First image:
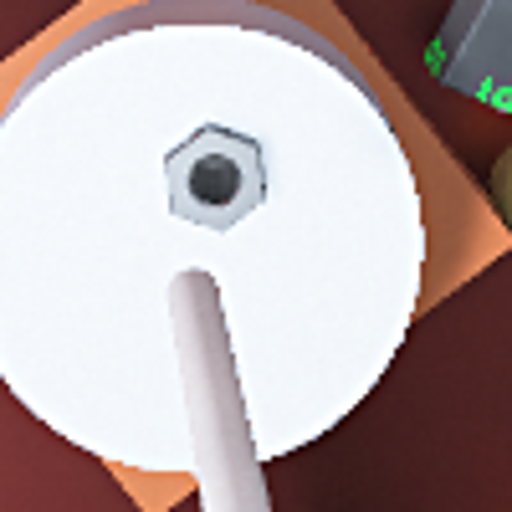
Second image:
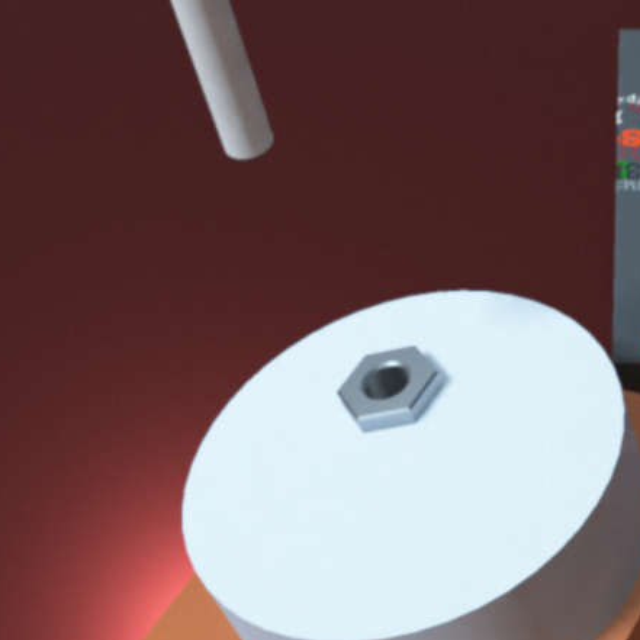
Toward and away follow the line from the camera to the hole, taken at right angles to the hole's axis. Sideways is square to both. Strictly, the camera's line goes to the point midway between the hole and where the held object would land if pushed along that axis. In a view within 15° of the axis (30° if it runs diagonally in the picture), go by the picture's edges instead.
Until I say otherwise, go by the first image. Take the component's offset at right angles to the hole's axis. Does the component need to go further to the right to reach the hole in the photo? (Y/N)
Y
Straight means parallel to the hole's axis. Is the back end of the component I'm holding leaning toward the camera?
No.
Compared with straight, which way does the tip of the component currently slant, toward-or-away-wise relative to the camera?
Toward the camera
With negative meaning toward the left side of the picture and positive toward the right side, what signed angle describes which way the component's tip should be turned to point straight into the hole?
+5°
